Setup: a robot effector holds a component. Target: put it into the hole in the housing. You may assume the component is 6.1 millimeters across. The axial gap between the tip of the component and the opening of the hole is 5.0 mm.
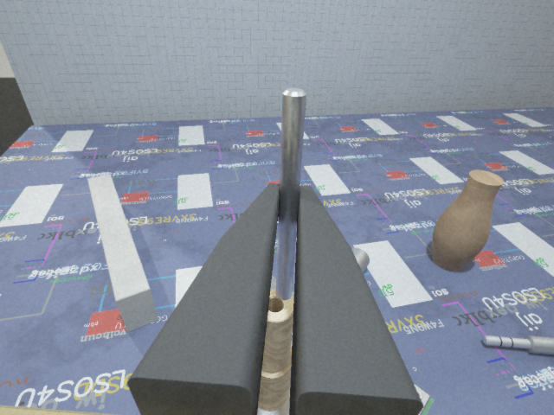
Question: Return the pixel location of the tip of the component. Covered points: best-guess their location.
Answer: (283, 295)
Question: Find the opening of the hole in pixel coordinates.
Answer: (275, 304)
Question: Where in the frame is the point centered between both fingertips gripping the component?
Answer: (289, 197)
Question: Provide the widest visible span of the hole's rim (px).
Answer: 18
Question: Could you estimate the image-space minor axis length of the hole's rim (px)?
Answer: 14
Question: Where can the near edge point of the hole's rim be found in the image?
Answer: (274, 311)
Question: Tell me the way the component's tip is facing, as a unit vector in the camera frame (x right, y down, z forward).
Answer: [-0.04, 0.85, 0.53]
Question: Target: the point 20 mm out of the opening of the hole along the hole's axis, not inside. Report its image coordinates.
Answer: (277, 266)
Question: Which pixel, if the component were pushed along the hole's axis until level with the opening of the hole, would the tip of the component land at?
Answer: (283, 304)
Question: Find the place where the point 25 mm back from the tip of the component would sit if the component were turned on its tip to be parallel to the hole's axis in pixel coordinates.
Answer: (287, 245)
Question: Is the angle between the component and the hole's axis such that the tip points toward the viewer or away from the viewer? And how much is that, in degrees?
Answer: 3 degrees toward
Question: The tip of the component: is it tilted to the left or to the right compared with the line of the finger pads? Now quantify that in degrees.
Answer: 1 degree right
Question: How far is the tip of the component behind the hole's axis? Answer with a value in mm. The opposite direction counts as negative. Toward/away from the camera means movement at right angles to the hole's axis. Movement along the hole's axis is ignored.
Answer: +0.3
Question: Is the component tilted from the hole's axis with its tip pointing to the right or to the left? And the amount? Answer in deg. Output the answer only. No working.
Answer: 1 degree right
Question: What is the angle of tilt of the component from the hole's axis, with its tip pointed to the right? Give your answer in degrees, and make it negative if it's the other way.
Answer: +1
